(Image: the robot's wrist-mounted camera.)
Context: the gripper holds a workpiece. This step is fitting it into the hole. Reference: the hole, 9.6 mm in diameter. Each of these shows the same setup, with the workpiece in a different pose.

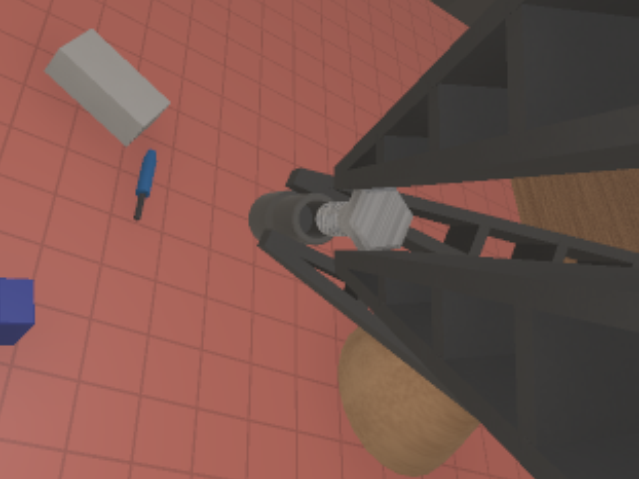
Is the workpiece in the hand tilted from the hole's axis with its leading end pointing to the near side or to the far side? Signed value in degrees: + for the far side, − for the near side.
0

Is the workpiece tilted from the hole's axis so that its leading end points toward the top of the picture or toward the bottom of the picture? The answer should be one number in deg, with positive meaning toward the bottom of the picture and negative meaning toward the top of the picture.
0
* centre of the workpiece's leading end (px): [330, 219]
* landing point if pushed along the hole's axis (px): [319, 219]
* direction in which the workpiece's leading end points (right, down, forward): [-0.35, 0.10, 0.93]
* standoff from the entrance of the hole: 7.9 mm

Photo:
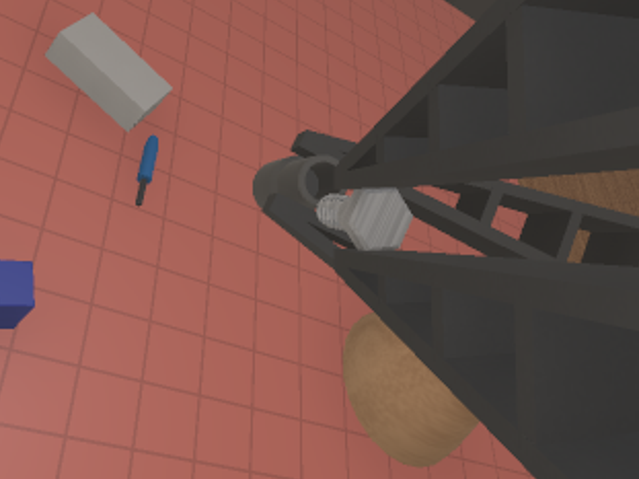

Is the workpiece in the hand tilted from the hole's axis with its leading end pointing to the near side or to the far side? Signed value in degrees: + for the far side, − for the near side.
+1

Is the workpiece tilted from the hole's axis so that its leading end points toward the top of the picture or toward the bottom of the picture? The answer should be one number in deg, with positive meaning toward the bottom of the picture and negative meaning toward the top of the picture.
-4
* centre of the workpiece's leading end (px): [331, 210]
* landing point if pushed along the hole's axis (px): [330, 210]
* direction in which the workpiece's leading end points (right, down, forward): [-0.34, 0.03, 0.94]
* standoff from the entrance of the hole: 0.4 mm

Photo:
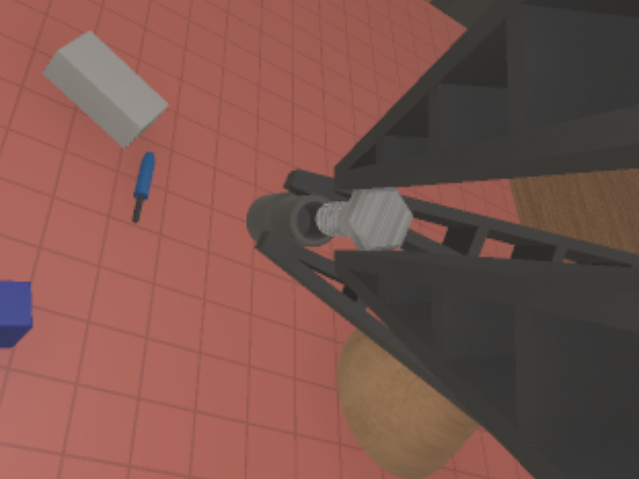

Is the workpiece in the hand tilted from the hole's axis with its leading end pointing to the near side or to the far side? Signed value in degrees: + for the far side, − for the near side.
0

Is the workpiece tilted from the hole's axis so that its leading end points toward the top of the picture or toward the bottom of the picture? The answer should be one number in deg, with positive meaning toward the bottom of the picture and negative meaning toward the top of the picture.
0
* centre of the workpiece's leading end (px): [330, 219]
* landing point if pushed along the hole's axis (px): [320, 219]
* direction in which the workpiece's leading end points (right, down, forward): [-0.35, 0.10, 0.93]
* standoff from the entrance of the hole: 7.3 mm

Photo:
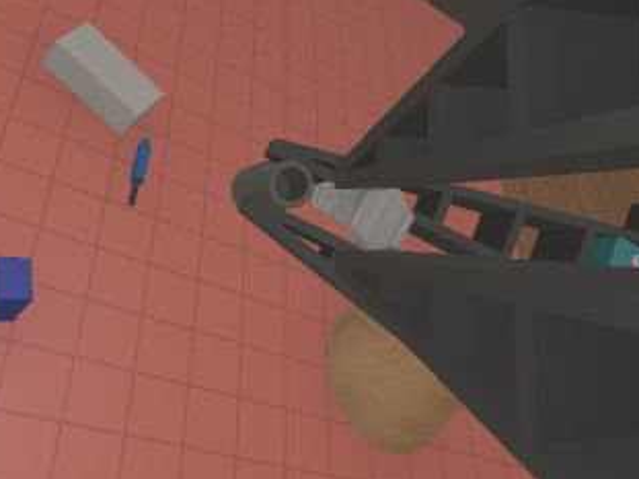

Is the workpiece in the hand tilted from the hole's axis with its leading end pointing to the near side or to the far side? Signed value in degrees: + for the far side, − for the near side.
-2

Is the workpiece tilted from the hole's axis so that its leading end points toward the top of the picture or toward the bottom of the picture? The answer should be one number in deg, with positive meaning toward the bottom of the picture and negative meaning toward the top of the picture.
-11
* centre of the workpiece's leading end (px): [326, 197]
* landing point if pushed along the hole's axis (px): [295, 200]
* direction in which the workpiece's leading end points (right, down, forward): [-0.40, -0.09, 0.91]
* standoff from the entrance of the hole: 24.6 mm

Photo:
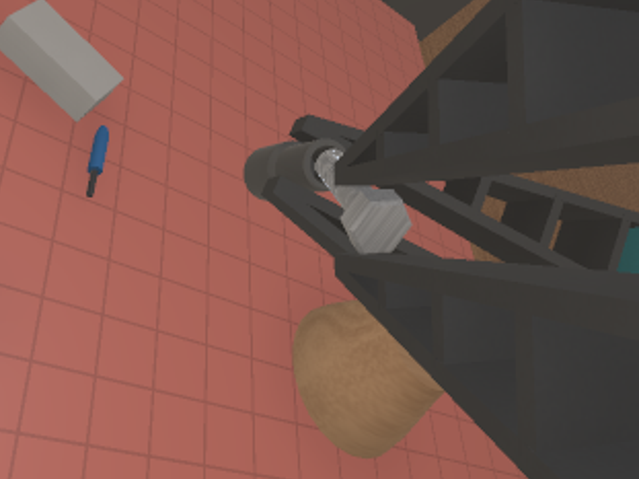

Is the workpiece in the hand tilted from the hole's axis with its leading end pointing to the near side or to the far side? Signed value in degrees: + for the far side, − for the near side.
+8

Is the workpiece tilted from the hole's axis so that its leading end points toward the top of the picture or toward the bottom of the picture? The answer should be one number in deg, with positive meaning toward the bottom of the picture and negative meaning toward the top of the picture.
-29
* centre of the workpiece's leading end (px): [330, 163]
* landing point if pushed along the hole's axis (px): [321, 164]
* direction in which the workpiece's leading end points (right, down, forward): [-0.35, -0.42, 0.84]
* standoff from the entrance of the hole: 4.9 mm
